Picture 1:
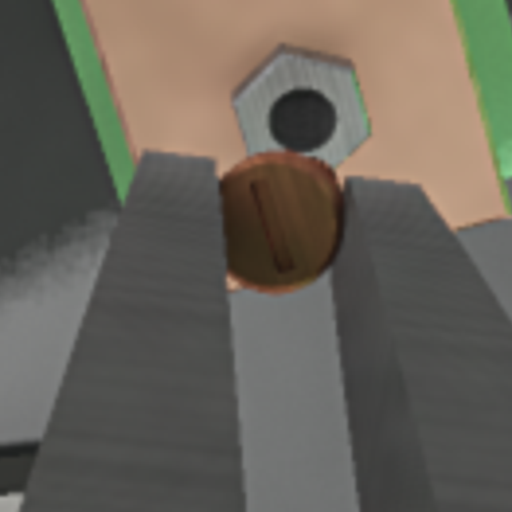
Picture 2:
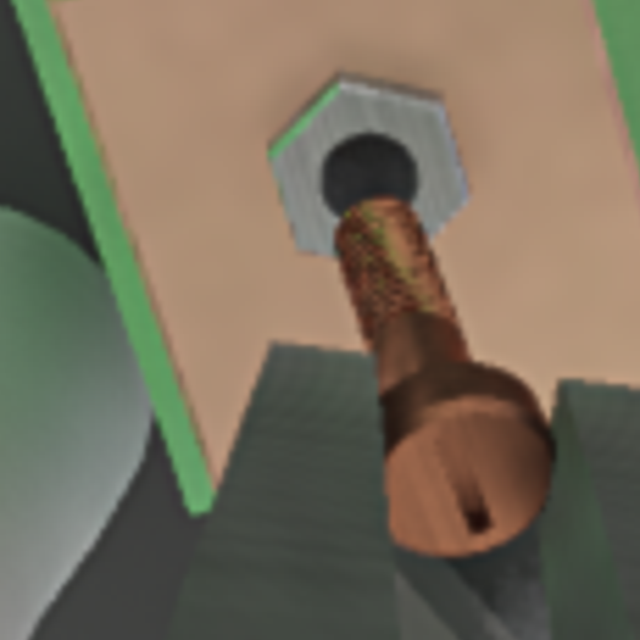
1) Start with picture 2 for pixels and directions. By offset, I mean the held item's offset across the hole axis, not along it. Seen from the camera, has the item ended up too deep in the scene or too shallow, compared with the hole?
Too shallow

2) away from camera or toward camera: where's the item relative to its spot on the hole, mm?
toward camera, 1.0 mm

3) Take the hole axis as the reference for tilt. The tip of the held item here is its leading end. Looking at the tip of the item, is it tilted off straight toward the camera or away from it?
Toward

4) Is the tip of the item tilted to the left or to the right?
The tip is tilted to the left.

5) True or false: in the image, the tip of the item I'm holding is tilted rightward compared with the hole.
False
